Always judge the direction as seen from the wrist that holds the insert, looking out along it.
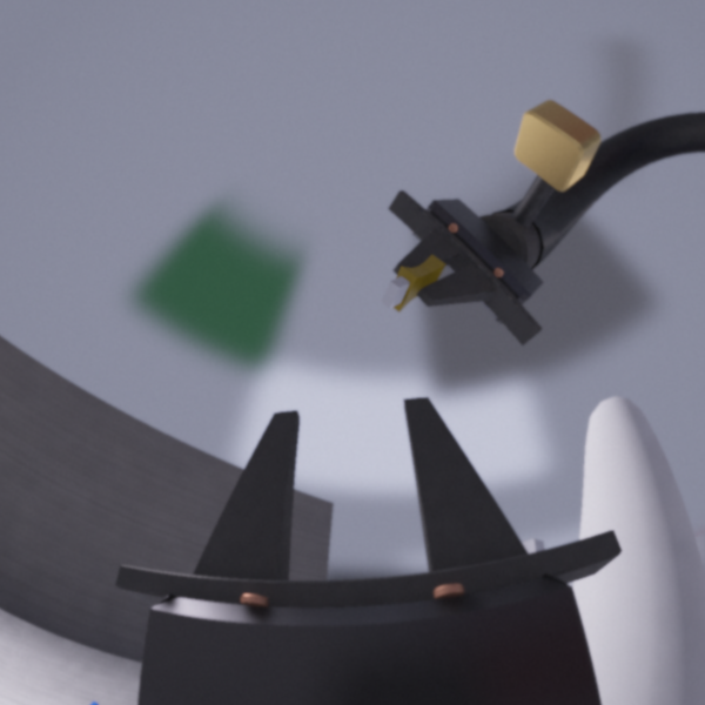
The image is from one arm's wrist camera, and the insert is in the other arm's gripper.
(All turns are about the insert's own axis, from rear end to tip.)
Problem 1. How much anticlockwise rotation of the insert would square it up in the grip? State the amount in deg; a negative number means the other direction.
9.7
